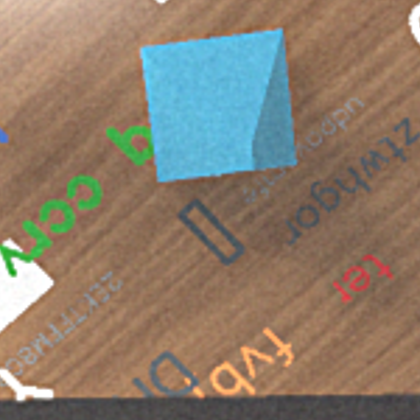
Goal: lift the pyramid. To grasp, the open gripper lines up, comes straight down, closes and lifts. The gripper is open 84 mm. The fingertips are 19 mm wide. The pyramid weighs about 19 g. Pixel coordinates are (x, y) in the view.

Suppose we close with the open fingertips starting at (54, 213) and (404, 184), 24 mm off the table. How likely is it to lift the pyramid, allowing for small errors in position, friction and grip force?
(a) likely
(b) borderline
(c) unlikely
a
